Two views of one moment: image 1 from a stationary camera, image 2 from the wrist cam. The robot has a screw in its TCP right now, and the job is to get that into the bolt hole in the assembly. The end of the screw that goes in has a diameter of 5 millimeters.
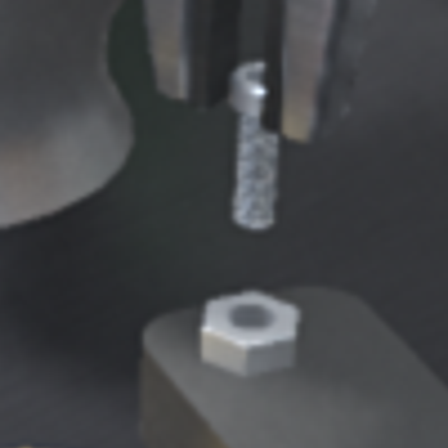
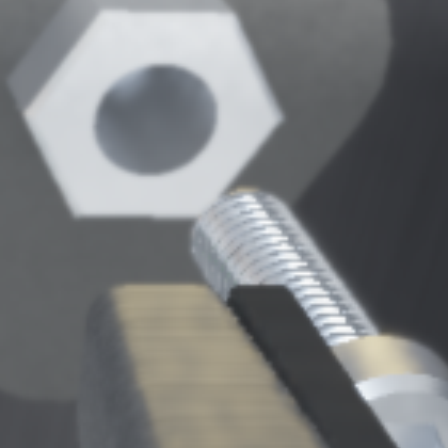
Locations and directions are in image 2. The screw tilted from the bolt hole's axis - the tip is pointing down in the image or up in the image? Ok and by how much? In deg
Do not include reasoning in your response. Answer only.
0°

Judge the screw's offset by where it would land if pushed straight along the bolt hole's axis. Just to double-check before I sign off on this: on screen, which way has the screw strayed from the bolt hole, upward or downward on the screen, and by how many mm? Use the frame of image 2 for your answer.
Upward, 1 mm

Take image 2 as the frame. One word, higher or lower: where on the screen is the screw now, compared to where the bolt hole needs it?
higher
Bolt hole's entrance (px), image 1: (250, 317)
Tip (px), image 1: (253, 219)
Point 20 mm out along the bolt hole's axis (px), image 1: (259, 176)
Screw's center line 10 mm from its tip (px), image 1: (258, 146)
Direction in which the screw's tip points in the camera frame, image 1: [-0.02, 0.75, 0.66]
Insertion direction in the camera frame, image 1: [-0.02, 0.76, 0.66]
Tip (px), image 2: (241, 234)
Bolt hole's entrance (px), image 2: (155, 120)
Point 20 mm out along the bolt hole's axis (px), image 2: (279, 307)
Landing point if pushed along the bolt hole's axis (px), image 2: (155, 107)
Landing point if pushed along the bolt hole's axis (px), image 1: (247, 319)
